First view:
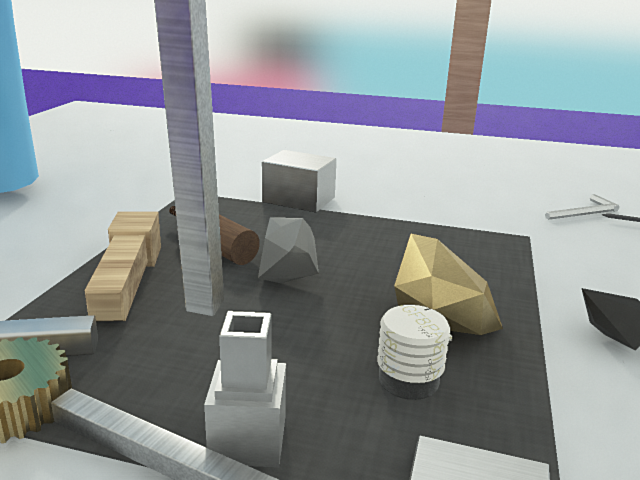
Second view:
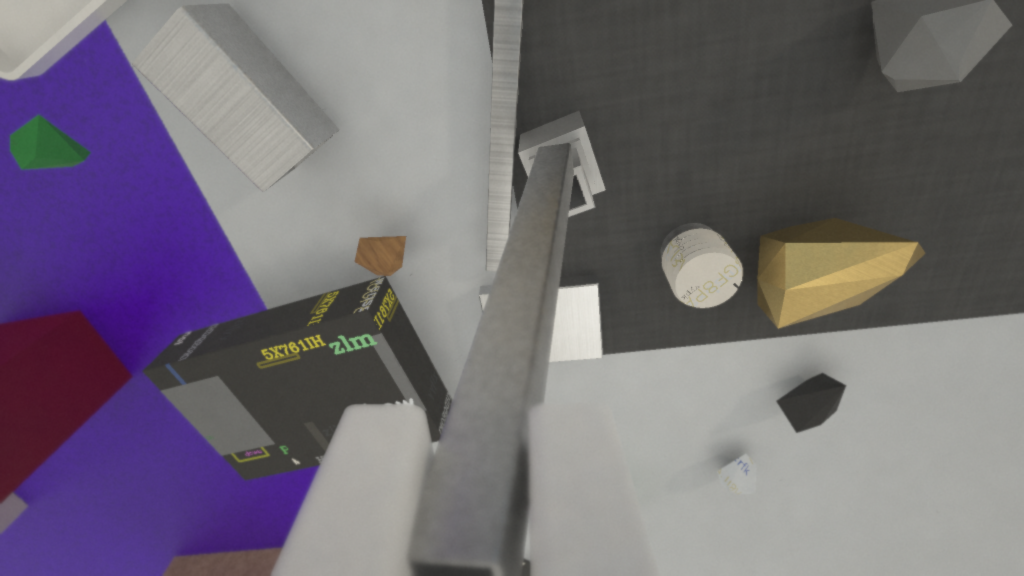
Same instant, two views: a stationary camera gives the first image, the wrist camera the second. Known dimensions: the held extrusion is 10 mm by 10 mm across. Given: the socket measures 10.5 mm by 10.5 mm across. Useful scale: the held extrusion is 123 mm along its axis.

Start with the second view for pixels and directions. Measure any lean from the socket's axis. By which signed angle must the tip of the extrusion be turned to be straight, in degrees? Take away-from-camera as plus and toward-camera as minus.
+2°
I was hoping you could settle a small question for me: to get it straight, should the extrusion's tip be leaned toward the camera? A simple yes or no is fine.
No
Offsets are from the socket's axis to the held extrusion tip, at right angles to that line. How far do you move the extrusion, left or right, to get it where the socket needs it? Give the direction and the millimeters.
2 mm right
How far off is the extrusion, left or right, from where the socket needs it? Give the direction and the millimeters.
2 mm left
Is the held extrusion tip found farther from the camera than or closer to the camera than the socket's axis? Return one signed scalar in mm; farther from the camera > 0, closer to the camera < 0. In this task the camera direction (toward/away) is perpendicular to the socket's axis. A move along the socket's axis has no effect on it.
-14
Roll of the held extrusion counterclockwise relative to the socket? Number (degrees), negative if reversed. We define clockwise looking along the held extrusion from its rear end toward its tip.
-12
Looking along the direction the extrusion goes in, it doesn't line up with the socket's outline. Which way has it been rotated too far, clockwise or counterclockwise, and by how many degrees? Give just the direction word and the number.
clockwise 12
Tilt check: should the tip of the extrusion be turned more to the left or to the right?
left
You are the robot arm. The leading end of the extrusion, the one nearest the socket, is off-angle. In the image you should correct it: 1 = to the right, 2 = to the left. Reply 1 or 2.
2
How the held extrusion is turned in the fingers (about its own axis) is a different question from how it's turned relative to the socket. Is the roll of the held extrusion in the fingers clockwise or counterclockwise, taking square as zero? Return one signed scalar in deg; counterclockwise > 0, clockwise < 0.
+9
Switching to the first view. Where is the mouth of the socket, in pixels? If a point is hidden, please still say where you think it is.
(246, 323)
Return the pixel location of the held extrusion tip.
(205, 304)
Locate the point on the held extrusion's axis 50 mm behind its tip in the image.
(194, 168)
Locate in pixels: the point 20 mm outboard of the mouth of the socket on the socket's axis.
(245, 271)
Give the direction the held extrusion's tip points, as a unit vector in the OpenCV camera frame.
[-0.03, 0.86, 0.52]
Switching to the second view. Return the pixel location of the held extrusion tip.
(556, 161)
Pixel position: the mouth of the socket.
(566, 195)
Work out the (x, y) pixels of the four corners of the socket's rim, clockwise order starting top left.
(545, 187), (576, 175), (586, 204), (556, 214)
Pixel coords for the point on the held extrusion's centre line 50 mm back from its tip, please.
(538, 238)
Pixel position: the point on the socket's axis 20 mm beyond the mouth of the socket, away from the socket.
(569, 220)
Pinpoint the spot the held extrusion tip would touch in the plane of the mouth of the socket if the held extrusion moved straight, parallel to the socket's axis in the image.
(555, 155)
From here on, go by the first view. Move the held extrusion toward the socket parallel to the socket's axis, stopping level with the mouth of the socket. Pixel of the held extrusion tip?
(206, 319)
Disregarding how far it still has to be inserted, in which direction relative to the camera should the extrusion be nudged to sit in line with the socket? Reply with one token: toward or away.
toward
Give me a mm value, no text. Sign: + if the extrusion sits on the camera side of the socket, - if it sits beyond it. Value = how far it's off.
-4
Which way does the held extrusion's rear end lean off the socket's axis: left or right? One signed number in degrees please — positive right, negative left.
-1
